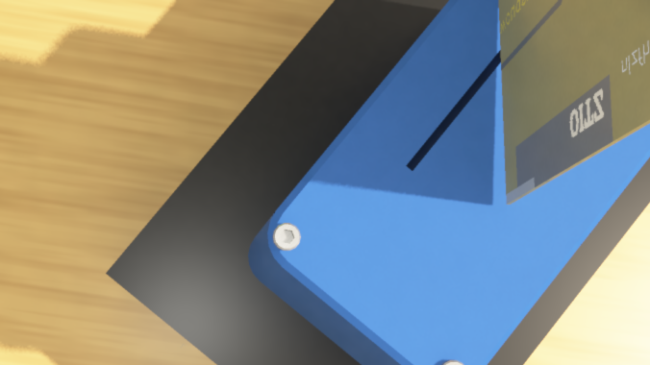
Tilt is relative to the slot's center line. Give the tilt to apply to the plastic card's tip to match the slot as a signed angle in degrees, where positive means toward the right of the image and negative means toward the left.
-4°
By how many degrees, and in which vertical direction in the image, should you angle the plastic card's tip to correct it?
3° up
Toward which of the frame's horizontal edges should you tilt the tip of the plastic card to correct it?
Toward the top edge
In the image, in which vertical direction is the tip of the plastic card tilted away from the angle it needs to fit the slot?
Down
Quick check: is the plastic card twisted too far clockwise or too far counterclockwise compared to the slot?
counterclockwise
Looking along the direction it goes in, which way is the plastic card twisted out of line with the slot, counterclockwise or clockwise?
It's twisted 39° counterclockwise out of line.
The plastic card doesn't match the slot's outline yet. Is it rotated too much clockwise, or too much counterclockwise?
It's rotated too much counterclockwise.
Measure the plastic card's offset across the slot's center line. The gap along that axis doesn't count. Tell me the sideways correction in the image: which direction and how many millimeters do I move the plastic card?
Left, 3.9 mm
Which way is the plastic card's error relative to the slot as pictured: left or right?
Right
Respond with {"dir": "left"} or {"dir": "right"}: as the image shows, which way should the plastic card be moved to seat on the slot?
{"dir": "left"}
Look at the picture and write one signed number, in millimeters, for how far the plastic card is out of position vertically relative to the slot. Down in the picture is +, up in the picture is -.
+2.7 mm
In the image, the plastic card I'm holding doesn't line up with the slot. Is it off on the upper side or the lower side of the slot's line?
lower
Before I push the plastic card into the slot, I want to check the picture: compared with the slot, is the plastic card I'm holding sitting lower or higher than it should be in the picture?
lower
